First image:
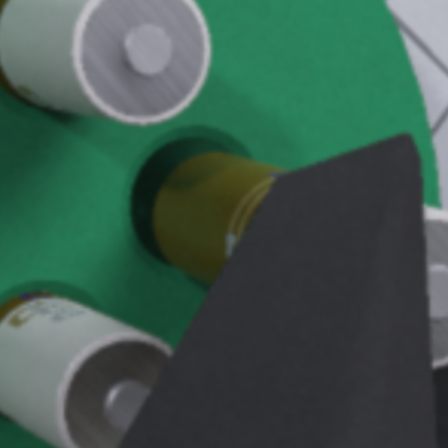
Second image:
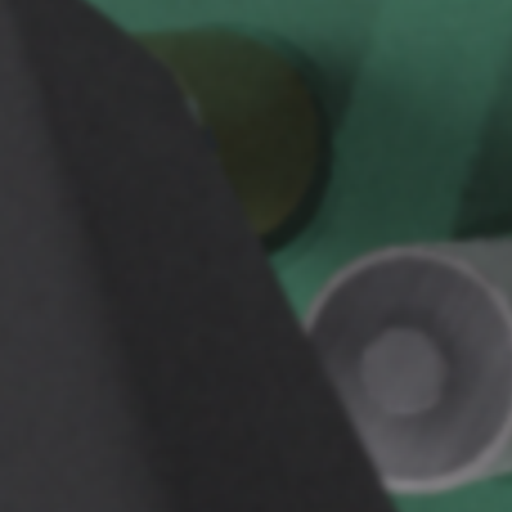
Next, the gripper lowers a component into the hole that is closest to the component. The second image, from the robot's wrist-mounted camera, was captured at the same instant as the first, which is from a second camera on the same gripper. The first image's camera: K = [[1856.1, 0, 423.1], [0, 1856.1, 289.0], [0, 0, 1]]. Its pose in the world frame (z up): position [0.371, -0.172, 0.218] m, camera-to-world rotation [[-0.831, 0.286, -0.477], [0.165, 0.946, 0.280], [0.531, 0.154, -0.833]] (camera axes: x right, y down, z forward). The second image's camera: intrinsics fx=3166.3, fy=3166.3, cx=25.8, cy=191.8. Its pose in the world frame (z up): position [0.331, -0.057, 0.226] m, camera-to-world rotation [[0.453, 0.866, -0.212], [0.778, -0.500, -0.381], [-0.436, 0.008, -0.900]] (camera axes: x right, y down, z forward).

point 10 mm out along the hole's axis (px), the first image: [233, 214]
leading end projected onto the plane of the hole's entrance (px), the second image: [234, 137]
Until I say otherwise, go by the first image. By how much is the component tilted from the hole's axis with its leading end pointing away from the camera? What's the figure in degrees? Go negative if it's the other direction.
2.6
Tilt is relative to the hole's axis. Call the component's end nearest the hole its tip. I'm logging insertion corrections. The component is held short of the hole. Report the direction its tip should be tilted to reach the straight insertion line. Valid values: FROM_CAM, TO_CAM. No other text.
TO_CAM
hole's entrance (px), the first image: [194, 204]
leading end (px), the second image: [217, 137]
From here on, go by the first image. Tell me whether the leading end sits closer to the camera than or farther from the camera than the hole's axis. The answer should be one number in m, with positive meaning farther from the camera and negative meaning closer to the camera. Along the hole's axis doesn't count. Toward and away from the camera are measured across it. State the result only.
0.0010
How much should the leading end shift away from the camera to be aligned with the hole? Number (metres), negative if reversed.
-0.0010
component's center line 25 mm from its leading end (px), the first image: [309, 249]
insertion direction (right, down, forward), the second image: [0.44, -0.01, 0.90]
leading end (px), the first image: [212, 216]
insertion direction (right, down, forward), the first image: [-0.53, -0.15, 0.83]
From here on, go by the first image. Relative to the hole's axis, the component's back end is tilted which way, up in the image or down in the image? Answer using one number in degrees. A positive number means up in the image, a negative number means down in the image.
-1.4
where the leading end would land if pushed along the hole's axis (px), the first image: [200, 212]
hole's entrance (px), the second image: [224, 153]
